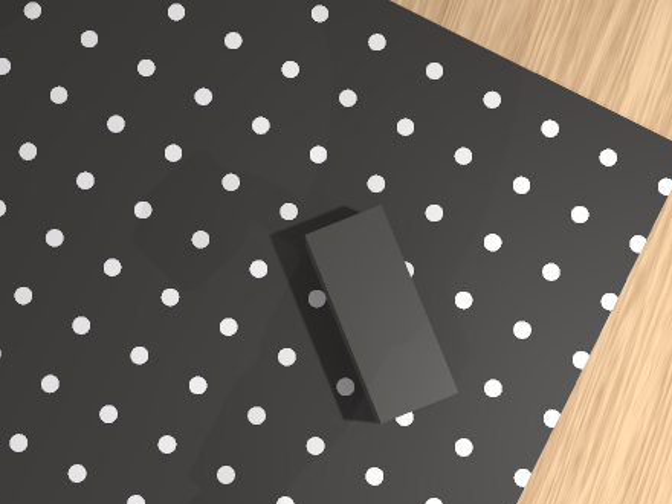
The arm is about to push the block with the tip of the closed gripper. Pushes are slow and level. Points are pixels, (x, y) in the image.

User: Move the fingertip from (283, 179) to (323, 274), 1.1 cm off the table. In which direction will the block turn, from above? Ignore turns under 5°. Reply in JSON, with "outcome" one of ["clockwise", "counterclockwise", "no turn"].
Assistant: {"outcome": "counterclockwise"}

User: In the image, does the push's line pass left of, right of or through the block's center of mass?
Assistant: Left of it

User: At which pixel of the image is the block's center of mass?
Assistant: (379, 316)
